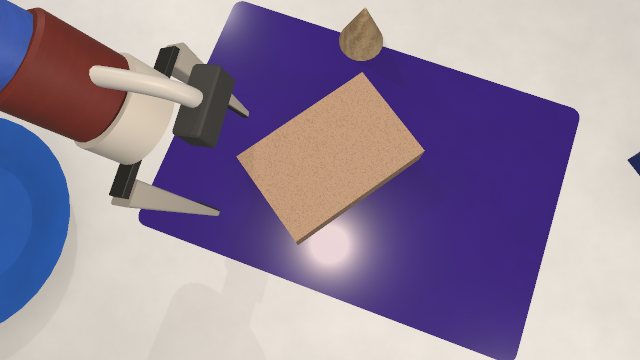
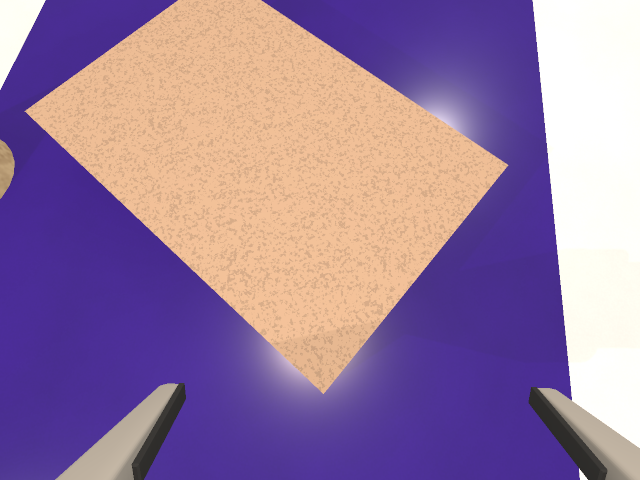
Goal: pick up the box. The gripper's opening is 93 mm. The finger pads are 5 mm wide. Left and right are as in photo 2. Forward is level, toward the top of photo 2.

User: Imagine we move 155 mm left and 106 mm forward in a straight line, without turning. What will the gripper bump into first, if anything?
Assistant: The cone
